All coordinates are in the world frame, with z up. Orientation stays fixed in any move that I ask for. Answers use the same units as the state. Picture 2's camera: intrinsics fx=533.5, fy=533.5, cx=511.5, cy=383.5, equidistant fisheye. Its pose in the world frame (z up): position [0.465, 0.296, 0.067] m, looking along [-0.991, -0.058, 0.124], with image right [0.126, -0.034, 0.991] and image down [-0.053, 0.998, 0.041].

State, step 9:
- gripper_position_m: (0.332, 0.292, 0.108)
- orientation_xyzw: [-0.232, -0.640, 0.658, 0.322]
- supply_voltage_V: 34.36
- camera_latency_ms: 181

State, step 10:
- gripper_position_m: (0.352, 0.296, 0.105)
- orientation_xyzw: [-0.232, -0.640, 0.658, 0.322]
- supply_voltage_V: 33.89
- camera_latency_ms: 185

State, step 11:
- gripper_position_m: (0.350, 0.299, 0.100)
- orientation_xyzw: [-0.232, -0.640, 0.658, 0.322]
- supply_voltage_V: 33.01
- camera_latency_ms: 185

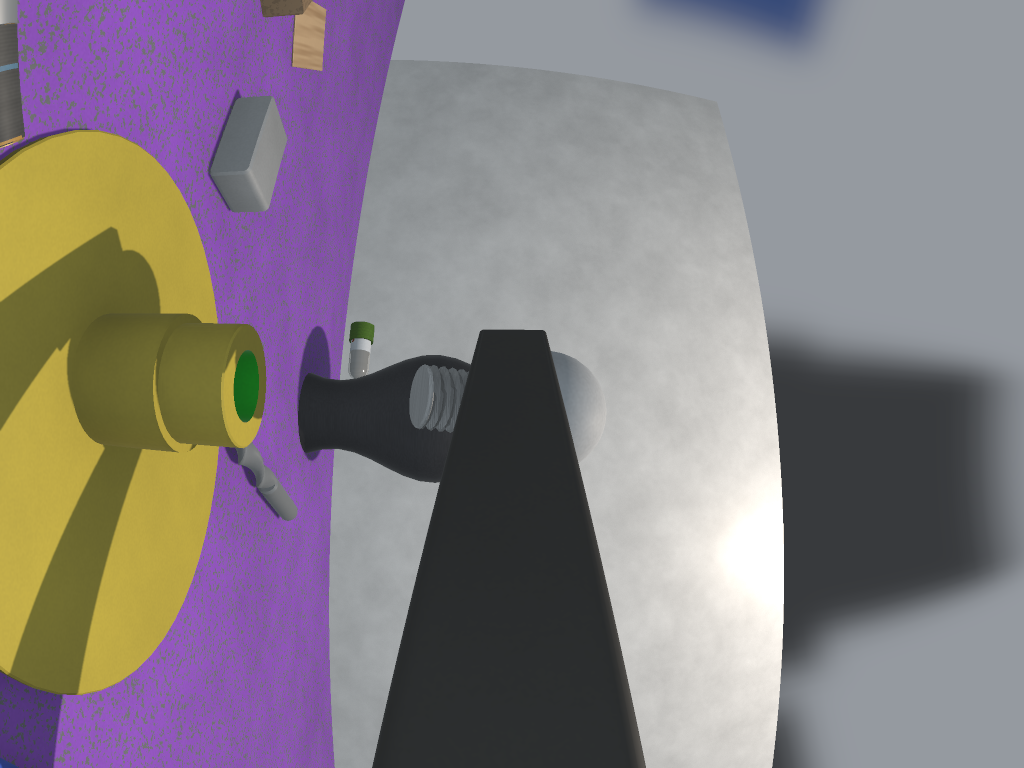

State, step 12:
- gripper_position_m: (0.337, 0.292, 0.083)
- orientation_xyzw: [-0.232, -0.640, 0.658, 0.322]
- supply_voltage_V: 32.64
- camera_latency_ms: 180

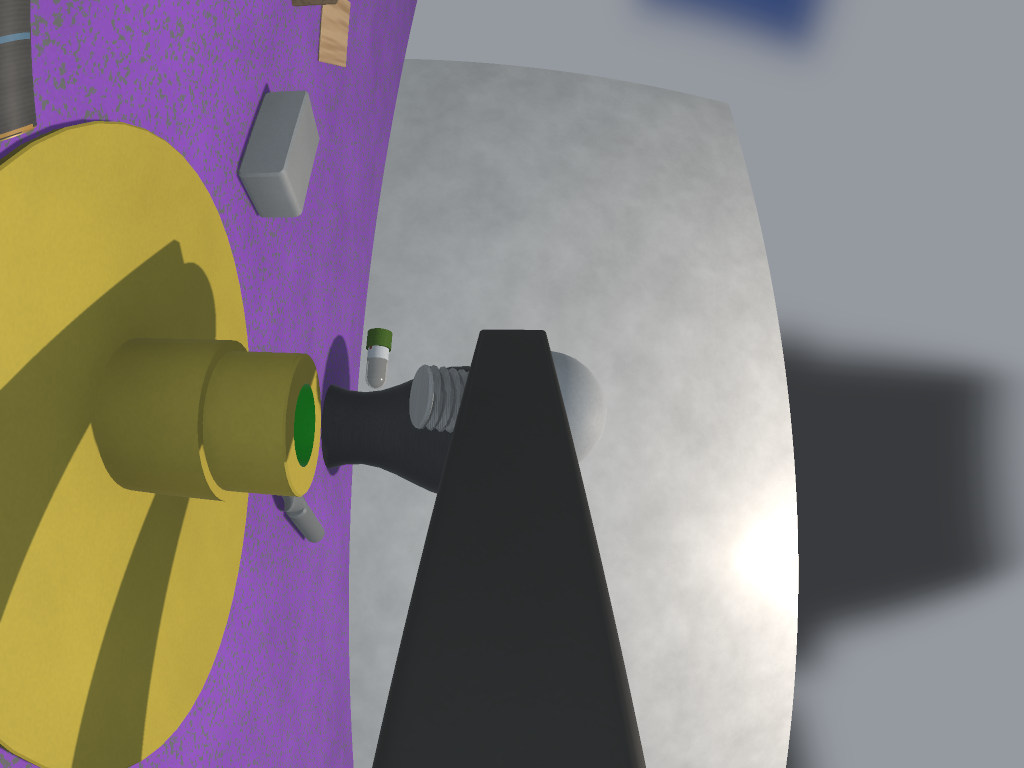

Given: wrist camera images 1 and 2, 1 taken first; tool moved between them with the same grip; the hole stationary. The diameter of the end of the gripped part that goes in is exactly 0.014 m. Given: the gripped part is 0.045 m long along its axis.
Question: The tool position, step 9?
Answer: (0.332, 0.292, 0.108)
